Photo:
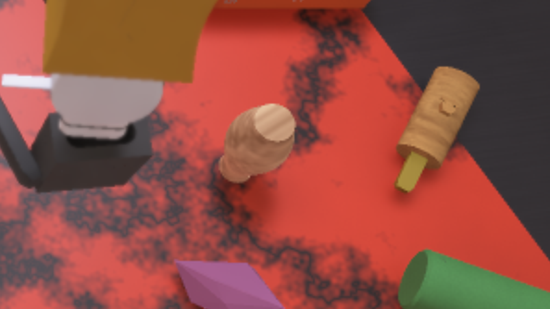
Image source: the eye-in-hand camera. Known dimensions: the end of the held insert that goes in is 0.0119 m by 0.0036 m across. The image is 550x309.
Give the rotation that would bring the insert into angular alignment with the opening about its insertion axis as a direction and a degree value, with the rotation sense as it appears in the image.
anticlockwise 11.2 deg

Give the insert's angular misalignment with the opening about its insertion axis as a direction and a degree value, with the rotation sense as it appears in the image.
clockwise 11.2 deg

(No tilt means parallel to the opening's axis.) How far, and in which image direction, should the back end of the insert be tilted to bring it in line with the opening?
3.6° to the right

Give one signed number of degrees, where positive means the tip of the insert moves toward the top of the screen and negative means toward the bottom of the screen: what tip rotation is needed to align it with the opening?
9.0

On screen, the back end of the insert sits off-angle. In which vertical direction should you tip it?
Down

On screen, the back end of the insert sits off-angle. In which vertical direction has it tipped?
Up

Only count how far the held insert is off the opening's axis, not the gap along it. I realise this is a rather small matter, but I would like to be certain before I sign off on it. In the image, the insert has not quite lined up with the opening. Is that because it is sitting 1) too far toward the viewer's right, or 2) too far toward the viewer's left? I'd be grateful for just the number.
2

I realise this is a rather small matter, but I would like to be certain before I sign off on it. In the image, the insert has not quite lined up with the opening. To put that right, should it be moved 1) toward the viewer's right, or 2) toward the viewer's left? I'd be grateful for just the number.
1

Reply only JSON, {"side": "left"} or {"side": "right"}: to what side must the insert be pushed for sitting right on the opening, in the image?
{"side": "right"}
